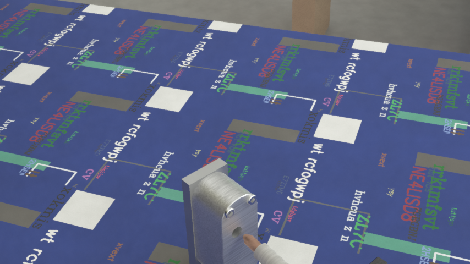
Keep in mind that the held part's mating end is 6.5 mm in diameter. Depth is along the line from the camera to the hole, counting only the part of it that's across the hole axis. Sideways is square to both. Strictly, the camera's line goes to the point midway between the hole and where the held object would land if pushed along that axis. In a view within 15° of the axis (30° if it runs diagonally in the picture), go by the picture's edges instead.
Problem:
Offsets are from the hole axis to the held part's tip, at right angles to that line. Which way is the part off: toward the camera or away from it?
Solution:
Away from the camera, 6.9 mm.
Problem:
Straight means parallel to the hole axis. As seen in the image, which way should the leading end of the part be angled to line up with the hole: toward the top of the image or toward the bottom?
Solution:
bottom
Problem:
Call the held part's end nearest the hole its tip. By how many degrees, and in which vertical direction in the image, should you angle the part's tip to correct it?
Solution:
3.6° down
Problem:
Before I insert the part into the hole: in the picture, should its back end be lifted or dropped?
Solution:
Lifted
